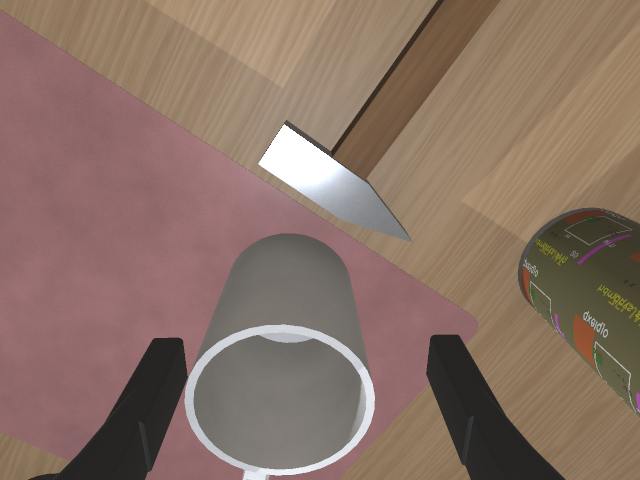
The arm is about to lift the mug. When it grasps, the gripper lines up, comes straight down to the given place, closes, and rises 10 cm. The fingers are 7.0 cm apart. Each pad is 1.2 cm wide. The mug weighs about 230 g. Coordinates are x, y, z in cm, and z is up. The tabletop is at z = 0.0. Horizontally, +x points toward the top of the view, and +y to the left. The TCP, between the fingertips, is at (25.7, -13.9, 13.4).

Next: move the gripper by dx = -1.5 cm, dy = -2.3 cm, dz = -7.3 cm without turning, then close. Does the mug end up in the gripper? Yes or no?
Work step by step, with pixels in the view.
Open fingertips: (281, 285) and (432, 284)
Their height above the table: 6.1 cm
Way in: a finger hits the mug at (268, 332).
Answer: No

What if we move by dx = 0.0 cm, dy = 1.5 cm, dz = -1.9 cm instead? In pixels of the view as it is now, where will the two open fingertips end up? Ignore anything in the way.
(156, 323) and (369, 320)

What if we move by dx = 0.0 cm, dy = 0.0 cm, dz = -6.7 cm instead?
(226, 262) and (387, 261)
